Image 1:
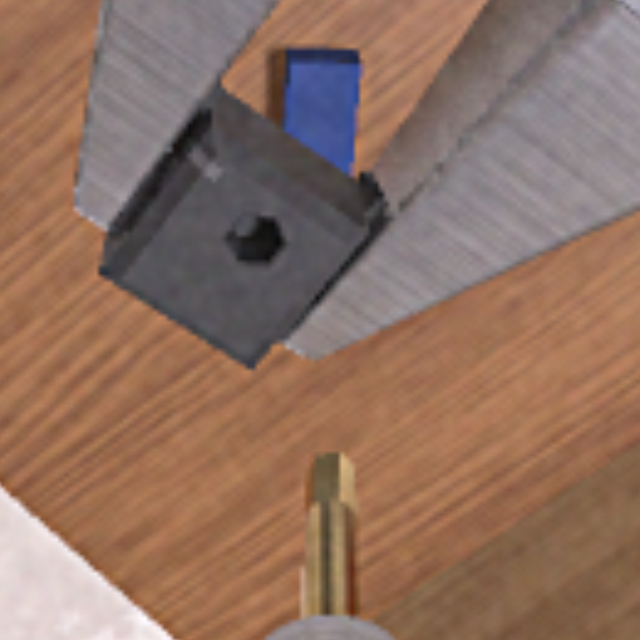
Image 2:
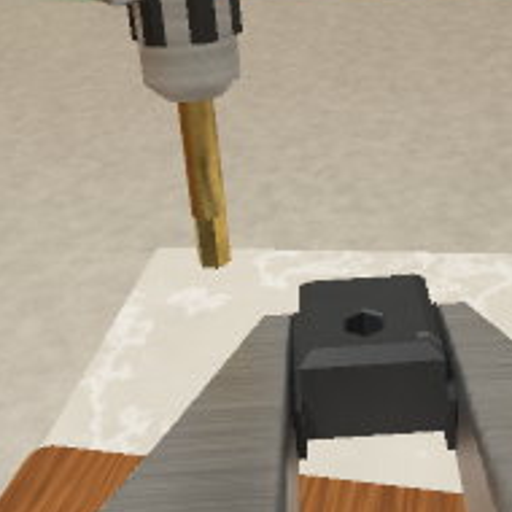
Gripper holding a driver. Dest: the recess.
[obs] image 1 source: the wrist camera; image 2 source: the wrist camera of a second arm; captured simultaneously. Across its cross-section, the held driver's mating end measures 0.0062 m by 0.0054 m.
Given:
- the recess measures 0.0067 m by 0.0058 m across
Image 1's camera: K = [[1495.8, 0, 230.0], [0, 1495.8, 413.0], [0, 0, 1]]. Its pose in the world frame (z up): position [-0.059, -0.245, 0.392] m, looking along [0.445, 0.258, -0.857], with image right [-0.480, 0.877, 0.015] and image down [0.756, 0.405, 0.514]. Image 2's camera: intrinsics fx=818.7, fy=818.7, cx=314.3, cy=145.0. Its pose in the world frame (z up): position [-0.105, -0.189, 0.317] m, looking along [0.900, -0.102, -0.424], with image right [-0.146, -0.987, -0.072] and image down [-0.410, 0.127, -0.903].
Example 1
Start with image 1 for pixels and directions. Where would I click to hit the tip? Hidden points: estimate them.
(330, 468)
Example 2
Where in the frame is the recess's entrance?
(255, 242)
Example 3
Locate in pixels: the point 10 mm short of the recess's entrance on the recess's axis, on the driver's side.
(256, 281)
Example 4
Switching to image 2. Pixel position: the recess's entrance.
(364, 322)
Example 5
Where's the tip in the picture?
(215, 262)
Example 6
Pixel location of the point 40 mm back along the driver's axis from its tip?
(188, 46)
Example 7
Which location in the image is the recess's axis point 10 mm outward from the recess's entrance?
(361, 269)
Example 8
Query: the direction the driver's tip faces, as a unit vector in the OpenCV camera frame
[0.07, 0.94, 0.32]
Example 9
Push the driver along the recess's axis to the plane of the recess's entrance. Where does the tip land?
(216, 269)
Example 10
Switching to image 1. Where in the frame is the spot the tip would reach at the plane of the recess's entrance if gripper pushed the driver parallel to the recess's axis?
(330, 462)
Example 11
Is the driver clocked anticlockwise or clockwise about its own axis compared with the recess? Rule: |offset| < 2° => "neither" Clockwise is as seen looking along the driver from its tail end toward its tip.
Anticlockwise
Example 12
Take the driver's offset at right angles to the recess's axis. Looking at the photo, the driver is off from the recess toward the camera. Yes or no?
No
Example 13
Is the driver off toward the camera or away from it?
away
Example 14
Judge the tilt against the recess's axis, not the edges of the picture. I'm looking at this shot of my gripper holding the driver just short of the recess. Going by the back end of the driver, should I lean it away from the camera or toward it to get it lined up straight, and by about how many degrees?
Toward the camera, 4°
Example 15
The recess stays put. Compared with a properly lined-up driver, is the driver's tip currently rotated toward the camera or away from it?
The tip is rotated 4° toward the camera.
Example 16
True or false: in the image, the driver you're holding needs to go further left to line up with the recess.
True
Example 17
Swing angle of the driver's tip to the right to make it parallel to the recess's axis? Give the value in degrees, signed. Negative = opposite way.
-3
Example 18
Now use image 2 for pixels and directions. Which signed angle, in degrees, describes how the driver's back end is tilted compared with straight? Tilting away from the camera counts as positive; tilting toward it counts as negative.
+5°
